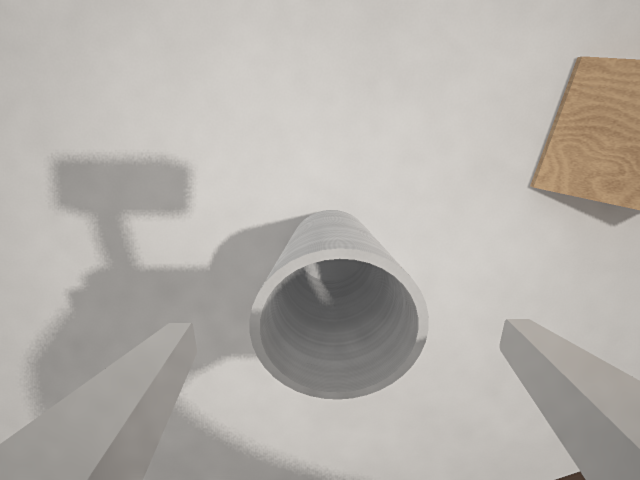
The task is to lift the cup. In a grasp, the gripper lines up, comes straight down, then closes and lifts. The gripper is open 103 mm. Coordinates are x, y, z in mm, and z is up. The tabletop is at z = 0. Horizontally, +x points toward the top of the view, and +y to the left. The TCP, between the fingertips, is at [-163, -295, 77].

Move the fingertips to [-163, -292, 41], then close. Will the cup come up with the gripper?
Yes

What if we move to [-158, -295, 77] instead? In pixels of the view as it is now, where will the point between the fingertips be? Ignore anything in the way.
[349, 321]

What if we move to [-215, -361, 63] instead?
[496, 416]

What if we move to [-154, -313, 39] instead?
[384, 262]

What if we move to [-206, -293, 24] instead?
[334, 340]
